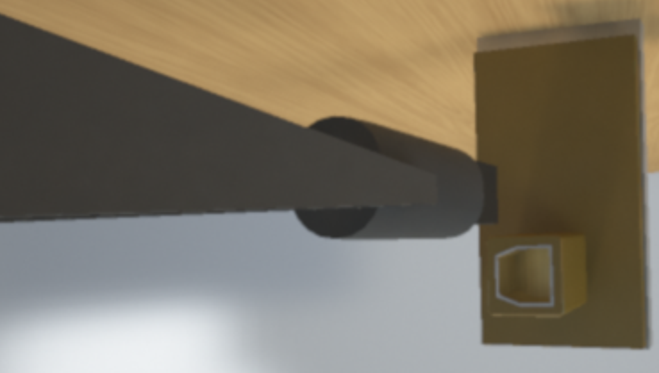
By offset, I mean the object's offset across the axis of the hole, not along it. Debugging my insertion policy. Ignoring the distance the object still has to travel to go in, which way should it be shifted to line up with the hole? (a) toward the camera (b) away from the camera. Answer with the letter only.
a
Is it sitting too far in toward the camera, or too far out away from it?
Too far out away from it
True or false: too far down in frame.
False
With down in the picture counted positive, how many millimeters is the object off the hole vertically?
-21 mm
